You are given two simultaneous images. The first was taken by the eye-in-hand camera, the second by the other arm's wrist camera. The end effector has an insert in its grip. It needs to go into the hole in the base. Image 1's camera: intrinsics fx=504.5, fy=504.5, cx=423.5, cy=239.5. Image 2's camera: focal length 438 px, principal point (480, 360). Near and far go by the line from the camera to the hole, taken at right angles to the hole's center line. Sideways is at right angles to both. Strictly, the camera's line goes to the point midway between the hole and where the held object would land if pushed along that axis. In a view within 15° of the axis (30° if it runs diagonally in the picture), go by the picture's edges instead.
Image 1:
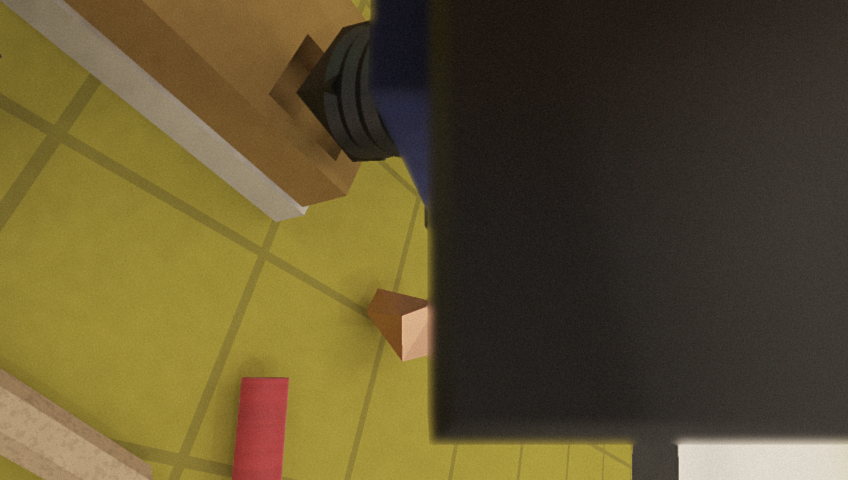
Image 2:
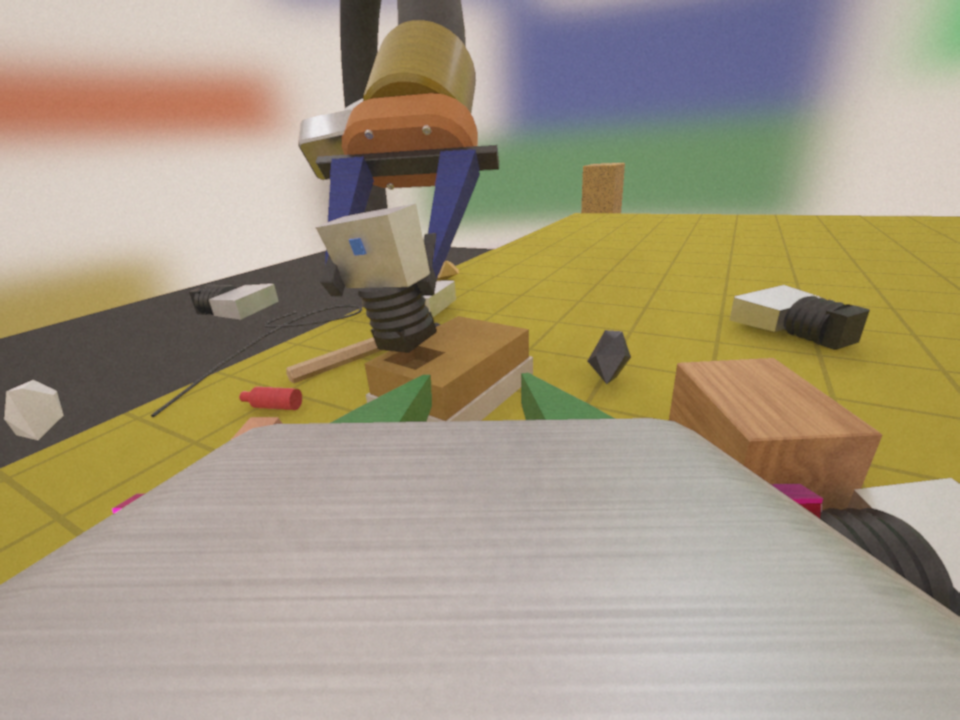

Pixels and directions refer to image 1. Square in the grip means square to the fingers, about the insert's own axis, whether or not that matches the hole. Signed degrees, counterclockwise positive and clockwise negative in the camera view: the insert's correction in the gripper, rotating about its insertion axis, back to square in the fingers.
26°
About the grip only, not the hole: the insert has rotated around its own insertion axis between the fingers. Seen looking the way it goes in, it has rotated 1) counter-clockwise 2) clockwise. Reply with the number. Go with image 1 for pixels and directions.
2
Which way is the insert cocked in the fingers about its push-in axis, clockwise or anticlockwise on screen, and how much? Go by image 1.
clockwise, 26°
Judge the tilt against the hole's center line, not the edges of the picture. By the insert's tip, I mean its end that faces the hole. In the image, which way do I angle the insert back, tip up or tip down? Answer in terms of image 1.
Tip down
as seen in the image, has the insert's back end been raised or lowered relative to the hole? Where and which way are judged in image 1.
it's been lowered.
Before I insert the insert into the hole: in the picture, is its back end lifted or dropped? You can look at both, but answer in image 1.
Dropped
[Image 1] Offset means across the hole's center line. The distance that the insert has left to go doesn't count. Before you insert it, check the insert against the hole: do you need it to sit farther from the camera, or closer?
Farther
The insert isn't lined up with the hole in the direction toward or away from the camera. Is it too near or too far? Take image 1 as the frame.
Too near
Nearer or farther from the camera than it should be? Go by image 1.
nearer
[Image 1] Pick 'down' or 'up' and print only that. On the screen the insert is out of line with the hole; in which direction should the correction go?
up
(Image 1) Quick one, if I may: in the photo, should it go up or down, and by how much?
Up, 2 mm
